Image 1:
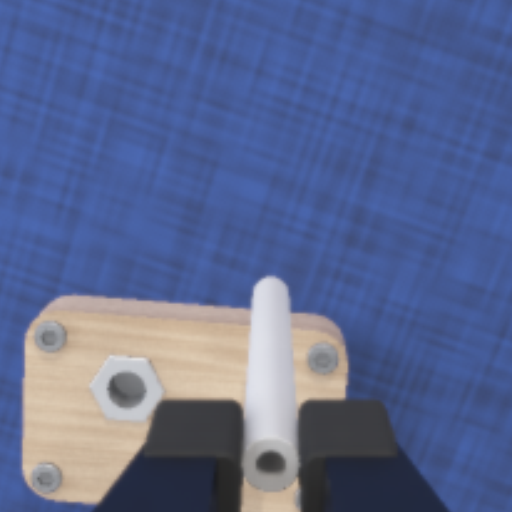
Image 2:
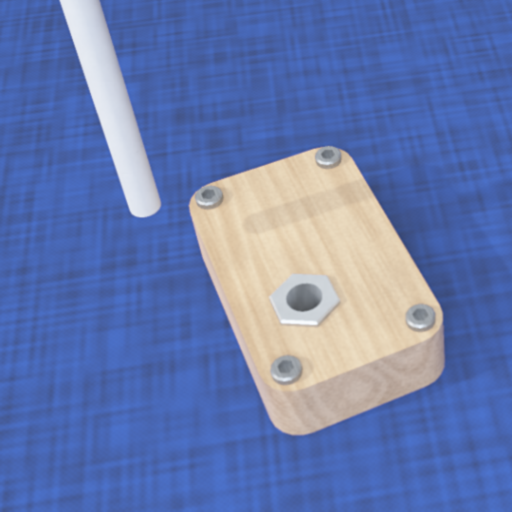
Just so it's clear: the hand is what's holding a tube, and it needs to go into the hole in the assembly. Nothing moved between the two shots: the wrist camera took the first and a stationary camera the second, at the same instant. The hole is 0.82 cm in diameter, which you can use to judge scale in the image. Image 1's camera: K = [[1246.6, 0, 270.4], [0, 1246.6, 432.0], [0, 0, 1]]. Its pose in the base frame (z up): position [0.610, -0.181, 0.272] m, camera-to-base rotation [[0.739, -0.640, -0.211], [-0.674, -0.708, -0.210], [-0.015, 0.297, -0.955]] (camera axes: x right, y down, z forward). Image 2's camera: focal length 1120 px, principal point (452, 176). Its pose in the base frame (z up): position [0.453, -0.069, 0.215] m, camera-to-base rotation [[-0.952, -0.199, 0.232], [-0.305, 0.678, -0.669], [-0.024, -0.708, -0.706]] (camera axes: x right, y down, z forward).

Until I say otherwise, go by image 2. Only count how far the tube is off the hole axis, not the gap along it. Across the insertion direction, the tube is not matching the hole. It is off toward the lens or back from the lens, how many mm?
Back from the lens, 25 mm.
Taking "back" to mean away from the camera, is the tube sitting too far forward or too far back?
too far back
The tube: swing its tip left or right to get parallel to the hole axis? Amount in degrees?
0 degrees
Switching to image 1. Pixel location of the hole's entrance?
(126, 390)
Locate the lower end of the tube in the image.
(270, 294)
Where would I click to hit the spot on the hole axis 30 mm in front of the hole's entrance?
(106, 432)
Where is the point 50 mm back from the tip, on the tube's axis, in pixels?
(270, 356)
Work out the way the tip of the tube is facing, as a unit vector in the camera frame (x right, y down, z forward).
[0.00, -0.30, 0.95]
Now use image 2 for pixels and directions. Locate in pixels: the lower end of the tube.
(145, 205)
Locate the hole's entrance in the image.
(304, 297)
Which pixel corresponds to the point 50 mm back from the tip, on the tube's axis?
(88, 26)
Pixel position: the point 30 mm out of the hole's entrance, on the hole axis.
(287, 205)
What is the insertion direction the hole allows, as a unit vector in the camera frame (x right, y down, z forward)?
[0.02, 0.71, 0.71]
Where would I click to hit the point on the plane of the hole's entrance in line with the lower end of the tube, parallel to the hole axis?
(159, 249)
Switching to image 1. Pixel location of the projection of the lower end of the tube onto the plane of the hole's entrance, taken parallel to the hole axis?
(272, 280)
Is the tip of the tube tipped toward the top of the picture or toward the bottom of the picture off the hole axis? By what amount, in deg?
0 degrees
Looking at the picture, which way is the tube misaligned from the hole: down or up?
Up
